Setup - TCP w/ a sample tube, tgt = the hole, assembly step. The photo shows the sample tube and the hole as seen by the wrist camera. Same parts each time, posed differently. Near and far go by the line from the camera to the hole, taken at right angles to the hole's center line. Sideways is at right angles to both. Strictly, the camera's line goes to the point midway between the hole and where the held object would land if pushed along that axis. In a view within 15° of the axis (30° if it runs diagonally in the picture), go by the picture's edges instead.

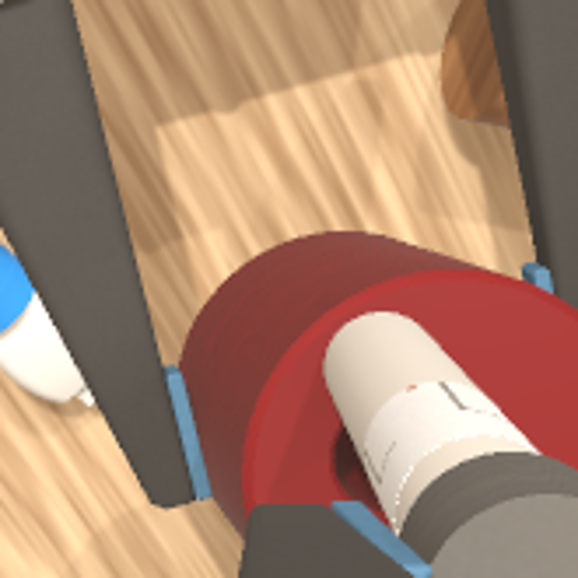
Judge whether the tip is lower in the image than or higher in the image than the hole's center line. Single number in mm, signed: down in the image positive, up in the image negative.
-12
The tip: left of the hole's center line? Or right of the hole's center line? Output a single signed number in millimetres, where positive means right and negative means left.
-3
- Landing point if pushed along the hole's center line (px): (373, 362)
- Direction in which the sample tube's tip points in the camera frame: [0.16, -0.20, 0.97]
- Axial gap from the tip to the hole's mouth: 3 mm

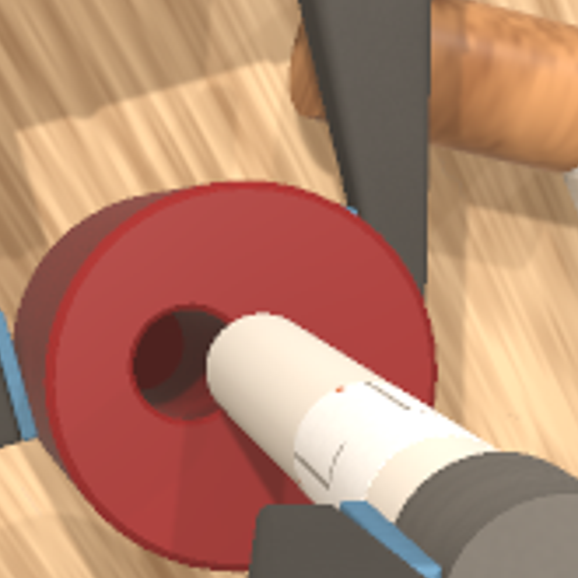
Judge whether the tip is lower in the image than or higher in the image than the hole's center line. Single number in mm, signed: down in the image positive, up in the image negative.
0
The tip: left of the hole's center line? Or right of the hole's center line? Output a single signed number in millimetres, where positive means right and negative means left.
7
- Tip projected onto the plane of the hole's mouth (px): (244, 361)
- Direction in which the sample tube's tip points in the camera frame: [0.01, -0.20, 0.98]
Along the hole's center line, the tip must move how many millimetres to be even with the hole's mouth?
Can't tell exactly when looking along the axis: probably 0 to 14 mm. A side view would settle it.

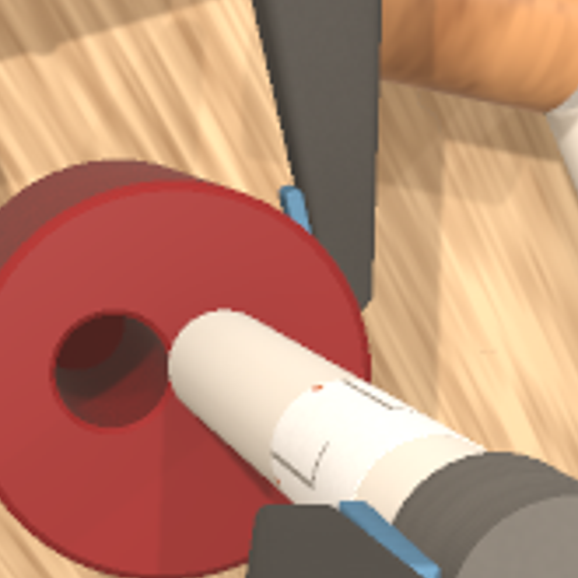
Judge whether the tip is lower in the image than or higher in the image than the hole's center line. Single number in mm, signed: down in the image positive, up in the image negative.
-1
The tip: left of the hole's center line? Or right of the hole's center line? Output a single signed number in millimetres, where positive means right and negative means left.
13
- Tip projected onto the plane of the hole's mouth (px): (220, 362)
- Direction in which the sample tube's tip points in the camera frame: [-0.04, -0.20, 0.98]
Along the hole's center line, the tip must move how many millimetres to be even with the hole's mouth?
Can't tell exactly when looking along the axis: probably 0 to 5 mm. A side view would settle it.

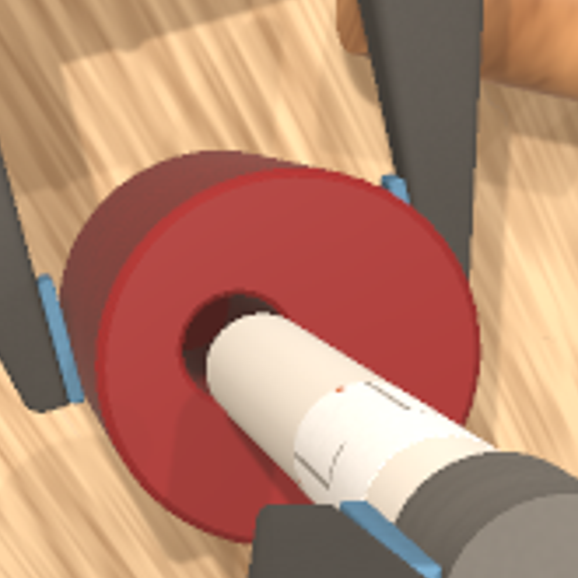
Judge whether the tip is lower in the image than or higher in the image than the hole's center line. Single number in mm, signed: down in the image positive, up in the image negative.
0
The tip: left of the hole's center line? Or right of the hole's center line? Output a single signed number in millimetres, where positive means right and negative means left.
0
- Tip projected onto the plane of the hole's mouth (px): (237, 349)
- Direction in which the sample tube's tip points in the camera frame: [0.01, -0.20, 0.98]
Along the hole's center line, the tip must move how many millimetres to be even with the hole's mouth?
Can't tell exactly when looking along the axis: probably 0 to 19 mm. A side view would settle it.

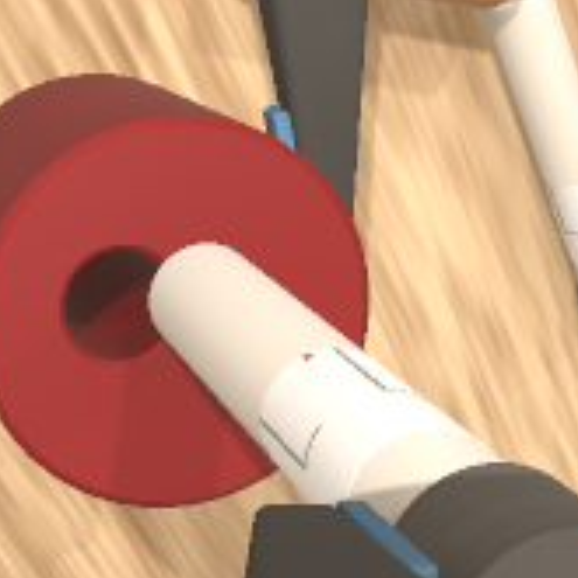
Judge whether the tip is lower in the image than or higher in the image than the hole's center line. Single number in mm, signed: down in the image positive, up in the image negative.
-2
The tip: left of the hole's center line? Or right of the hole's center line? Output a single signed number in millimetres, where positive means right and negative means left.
8
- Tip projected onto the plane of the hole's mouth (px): (190, 286)
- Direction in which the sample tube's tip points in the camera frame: [-0.07, -0.30, 0.95]
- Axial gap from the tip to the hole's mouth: 6 mm

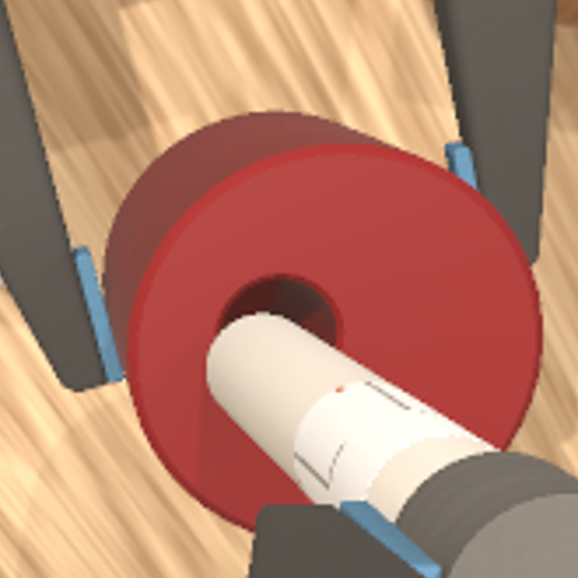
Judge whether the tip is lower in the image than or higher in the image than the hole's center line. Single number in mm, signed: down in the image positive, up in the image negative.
4
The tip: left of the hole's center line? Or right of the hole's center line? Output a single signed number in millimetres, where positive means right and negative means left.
-2
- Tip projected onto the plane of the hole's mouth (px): (258, 365)
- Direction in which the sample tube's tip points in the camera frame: [0.01, -0.20, 0.98]
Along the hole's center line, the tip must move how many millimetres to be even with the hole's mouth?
Can't tell exactly when looking along the axis: probably 0 to 5 mm. A side view would settle it.

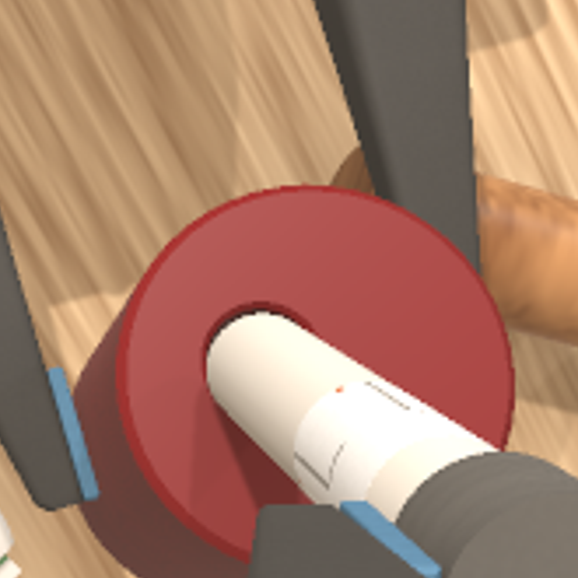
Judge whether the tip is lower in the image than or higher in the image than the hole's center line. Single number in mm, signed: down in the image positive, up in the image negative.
1
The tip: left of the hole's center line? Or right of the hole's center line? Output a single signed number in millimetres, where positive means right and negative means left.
-2
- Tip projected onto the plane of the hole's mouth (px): (250, 374)
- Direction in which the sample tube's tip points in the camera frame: [0.01, -0.20, 0.98]
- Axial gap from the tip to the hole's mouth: 5 mm

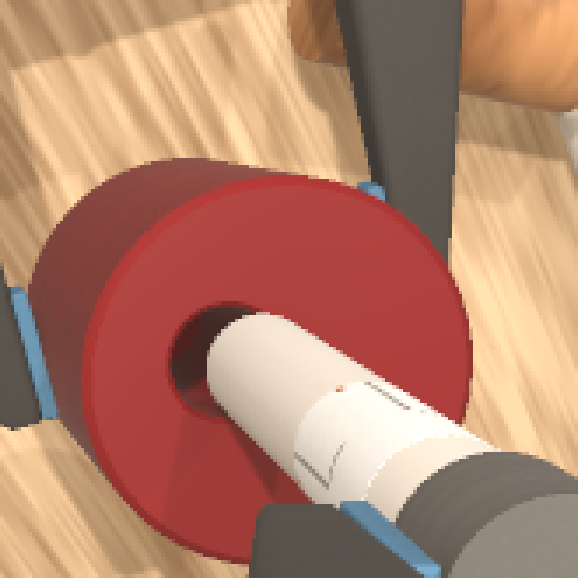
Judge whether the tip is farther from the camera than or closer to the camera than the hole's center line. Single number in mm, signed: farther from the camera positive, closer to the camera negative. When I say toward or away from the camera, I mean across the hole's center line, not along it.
2
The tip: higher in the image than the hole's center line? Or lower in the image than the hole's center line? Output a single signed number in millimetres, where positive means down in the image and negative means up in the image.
-2
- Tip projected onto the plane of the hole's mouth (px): (246, 358)
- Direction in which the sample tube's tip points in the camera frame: [0.01, -0.20, 0.98]
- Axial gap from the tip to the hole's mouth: 6 mm
